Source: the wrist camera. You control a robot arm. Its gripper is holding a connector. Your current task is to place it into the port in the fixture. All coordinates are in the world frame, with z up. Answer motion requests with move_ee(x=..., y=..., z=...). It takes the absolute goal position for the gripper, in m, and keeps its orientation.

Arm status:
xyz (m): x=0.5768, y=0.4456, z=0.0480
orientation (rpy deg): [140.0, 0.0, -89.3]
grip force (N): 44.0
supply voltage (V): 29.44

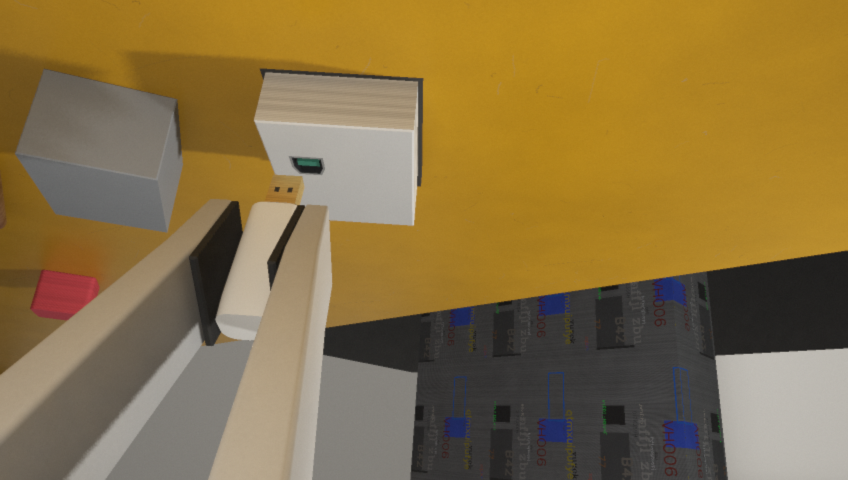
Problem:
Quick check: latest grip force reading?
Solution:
44.0 N
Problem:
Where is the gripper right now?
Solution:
x=0.5768, y=0.4456, z=0.0480
